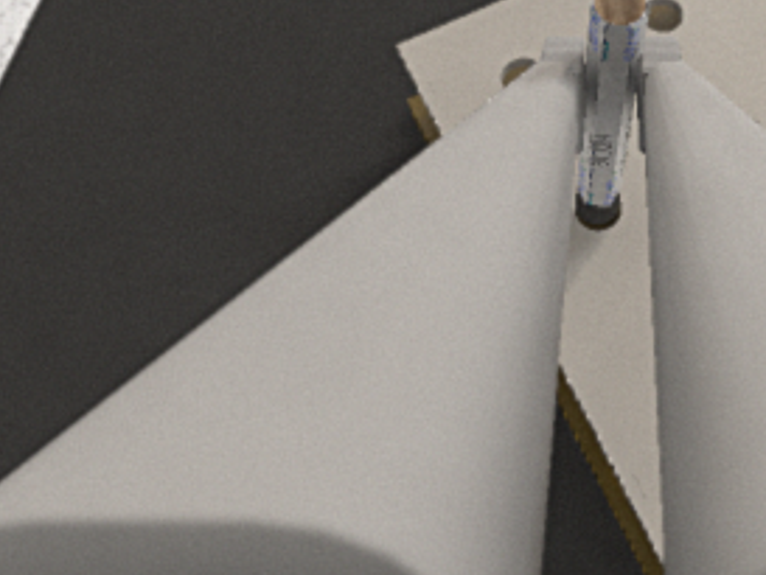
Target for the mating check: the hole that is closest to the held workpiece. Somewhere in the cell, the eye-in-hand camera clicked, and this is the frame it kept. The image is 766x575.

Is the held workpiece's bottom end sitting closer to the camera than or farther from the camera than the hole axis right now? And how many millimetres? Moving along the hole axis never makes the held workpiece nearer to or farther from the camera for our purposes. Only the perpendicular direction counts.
1 mm closer
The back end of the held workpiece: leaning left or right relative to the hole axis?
Right
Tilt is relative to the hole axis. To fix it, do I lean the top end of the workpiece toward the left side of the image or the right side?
Left side
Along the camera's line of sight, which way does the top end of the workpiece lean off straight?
Away from the camera
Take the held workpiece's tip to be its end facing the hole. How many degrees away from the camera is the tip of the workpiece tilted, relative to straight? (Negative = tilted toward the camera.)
-2°
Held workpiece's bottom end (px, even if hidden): (596, 206)
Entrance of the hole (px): (598, 208)
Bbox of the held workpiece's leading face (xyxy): [580, 192, 612, 222]
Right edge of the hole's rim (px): (622, 208)
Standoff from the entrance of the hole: 3 mm
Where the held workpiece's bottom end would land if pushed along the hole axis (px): (596, 212)
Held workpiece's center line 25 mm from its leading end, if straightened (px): (597, 152)
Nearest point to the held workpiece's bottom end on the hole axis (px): (598, 203)
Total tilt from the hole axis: 3 degrees
